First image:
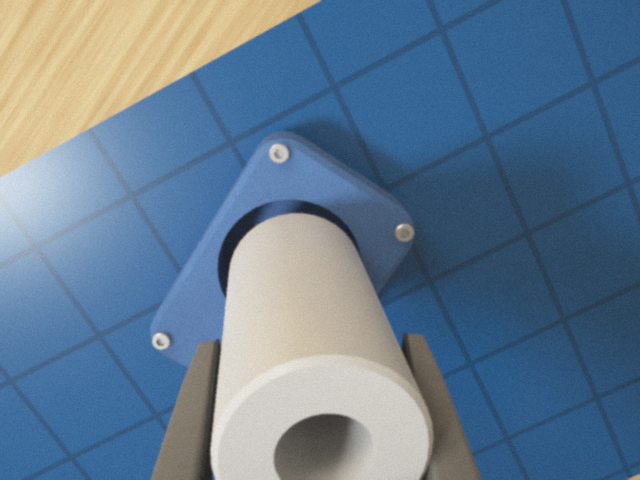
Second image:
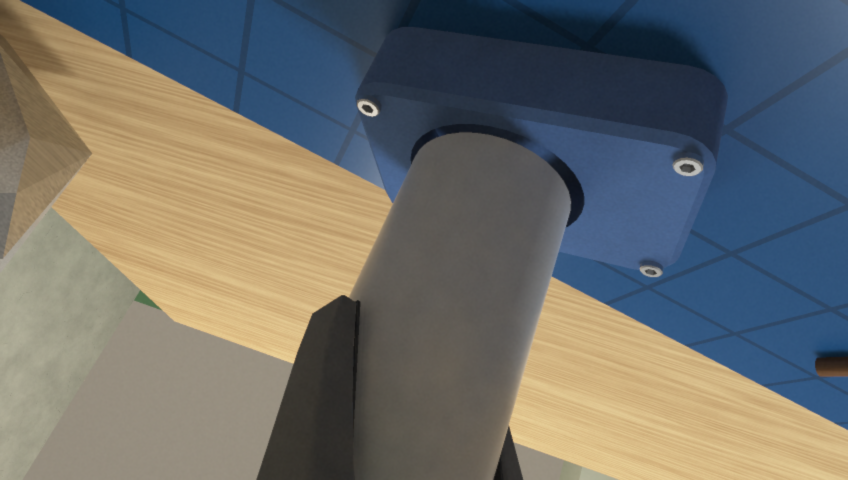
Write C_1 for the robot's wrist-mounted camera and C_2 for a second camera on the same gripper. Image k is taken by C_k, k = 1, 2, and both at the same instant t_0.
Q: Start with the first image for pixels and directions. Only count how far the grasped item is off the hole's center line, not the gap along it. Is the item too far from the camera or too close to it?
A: Too far from the camera, by 0.7 mm.

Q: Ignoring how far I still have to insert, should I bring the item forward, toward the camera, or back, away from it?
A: I should bring it forward.

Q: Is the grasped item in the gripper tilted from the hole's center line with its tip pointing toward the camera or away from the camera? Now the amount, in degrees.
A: toward, 3 deg

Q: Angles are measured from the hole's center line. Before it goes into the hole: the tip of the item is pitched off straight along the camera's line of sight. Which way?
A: Toward the lens
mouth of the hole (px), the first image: [290, 270]
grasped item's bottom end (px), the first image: [295, 276]
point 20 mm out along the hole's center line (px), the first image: [290, 295]
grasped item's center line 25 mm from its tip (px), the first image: [302, 315]
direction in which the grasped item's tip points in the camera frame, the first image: [-0.10, -0.35, 0.93]
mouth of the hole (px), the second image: [494, 185]
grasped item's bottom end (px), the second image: [489, 191]
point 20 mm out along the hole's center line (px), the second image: [468, 254]
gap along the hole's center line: 3.3 mm
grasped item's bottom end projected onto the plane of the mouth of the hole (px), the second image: [493, 180]
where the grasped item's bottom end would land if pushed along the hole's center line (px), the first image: [295, 272]
